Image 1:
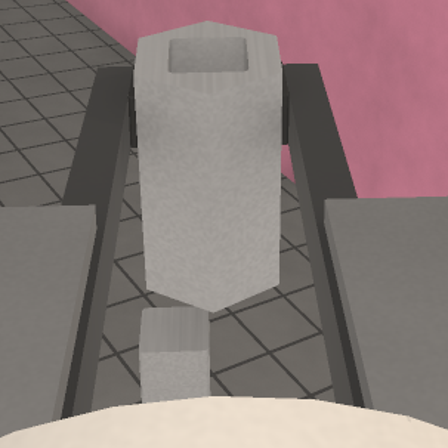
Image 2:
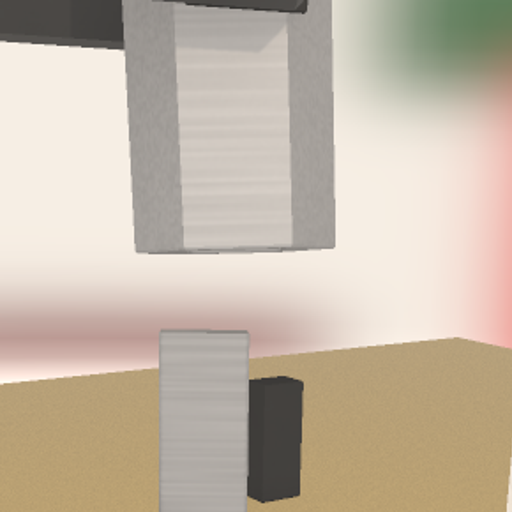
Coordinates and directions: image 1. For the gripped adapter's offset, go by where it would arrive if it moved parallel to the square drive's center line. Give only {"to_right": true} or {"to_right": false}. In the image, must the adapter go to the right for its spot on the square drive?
{"to_right": false}

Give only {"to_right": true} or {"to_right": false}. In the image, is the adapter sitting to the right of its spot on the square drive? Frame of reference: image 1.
{"to_right": true}

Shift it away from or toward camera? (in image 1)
Toward

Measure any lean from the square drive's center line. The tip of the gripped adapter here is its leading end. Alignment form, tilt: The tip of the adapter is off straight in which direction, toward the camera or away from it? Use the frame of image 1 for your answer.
The tip is off straight by 3° away from the camera.

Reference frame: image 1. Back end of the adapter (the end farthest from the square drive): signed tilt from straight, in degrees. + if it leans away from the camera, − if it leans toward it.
-3°
